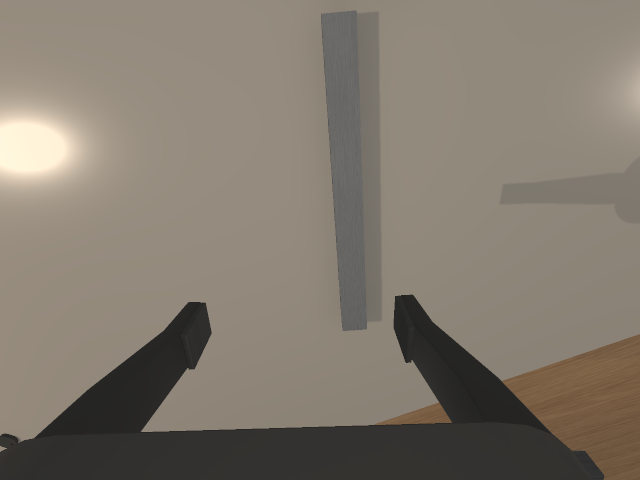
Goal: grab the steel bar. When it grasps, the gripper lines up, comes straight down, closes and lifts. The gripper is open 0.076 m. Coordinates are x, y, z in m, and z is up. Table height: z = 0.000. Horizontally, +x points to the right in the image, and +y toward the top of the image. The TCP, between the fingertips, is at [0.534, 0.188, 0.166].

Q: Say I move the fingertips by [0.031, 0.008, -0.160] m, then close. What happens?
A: It's held firmly, and lifts cleanly.

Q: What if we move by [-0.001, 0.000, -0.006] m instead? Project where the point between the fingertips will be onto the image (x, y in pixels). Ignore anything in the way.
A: [298, 306]

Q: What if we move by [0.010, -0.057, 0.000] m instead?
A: [324, 414]

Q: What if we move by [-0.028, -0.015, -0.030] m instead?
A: [249, 305]

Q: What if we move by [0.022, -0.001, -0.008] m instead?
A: [353, 305]
